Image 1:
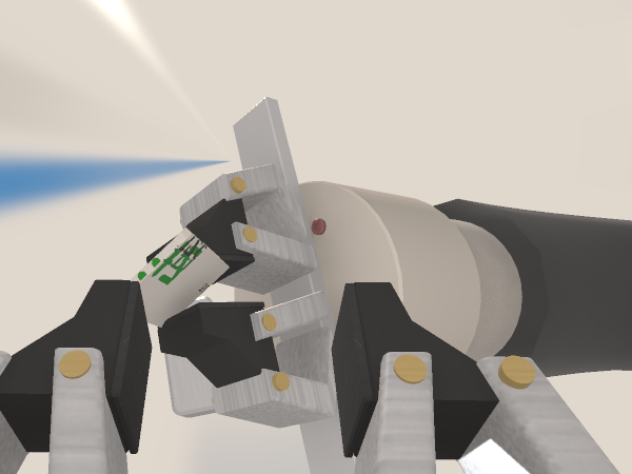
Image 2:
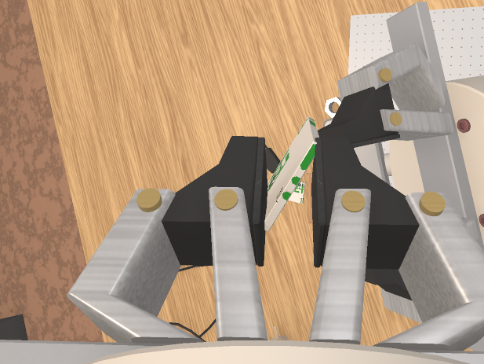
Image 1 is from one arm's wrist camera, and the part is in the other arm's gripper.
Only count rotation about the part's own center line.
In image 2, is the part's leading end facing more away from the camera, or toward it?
Away
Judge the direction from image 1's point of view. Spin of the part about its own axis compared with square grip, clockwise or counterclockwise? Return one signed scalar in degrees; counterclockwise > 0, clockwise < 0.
30
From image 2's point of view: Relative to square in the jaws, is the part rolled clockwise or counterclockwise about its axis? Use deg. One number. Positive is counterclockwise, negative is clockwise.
-30
